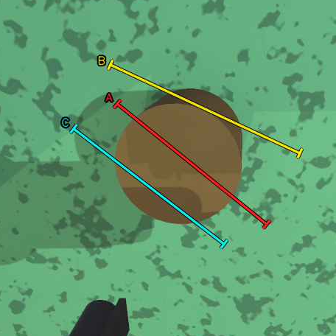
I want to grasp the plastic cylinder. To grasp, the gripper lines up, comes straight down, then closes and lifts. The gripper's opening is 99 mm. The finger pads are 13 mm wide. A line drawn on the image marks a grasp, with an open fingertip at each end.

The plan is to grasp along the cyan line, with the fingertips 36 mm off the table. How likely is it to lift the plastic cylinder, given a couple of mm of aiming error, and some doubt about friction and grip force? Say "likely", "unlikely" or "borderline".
unlikely
